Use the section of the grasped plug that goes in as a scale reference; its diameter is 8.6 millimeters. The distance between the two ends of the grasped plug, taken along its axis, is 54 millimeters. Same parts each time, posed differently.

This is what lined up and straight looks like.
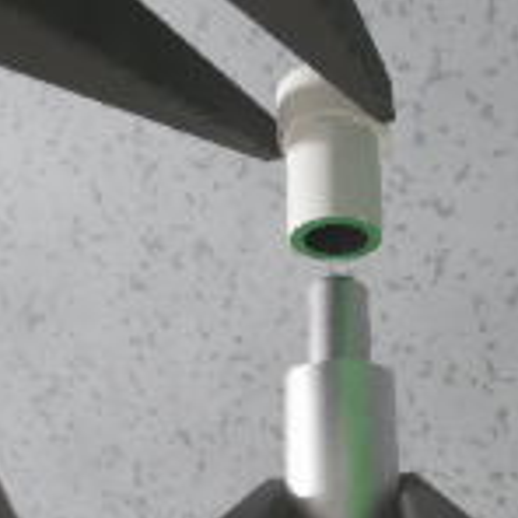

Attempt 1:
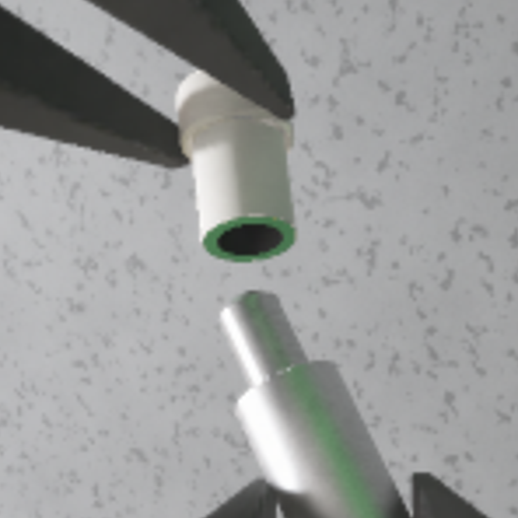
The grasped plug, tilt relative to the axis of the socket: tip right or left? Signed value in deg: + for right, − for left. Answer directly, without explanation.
-17
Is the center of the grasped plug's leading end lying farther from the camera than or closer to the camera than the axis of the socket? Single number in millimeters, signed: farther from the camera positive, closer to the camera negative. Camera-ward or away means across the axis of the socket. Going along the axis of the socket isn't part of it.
+0.1
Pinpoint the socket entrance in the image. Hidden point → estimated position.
(250, 239)

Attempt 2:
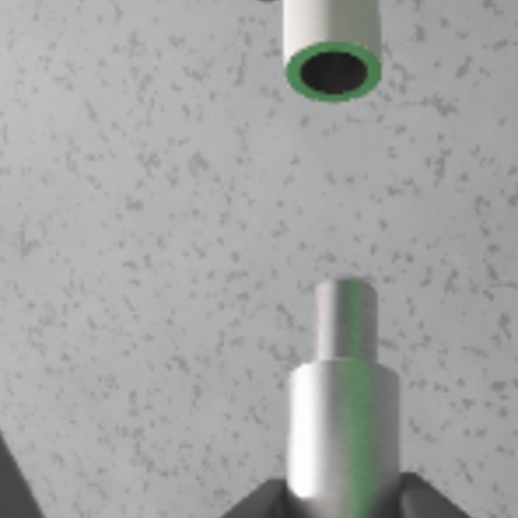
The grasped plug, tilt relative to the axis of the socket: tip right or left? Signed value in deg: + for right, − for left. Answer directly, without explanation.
+2
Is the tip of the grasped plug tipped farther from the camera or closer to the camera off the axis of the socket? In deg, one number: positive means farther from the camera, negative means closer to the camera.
0
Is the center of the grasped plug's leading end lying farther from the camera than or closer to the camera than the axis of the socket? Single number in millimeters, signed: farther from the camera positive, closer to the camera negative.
+11.4
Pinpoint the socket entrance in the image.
(333, 73)
